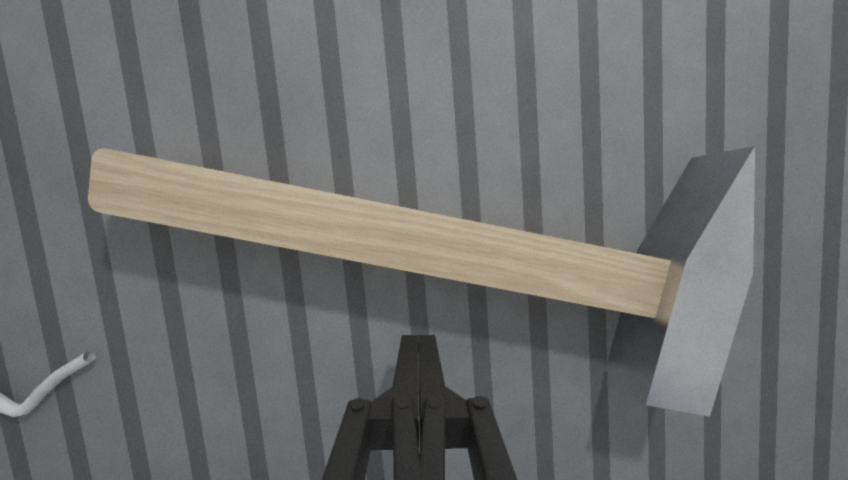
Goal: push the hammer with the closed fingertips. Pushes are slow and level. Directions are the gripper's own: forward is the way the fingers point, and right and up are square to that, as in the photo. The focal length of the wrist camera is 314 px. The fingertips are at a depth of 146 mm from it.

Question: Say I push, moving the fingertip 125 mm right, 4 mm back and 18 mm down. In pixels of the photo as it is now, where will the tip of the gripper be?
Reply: (678, 381)

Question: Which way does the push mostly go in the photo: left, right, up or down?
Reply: right

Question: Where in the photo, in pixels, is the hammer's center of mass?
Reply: (642, 291)

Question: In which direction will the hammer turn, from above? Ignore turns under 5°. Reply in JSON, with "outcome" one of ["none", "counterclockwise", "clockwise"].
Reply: {"outcome": "counterclockwise"}
